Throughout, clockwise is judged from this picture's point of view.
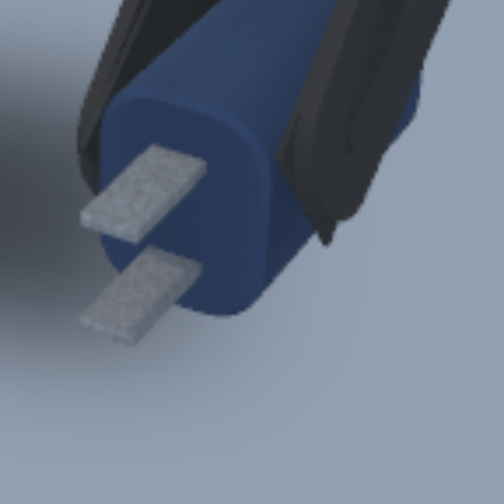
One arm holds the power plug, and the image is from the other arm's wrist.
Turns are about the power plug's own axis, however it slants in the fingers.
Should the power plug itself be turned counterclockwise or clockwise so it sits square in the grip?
Counterclockwise
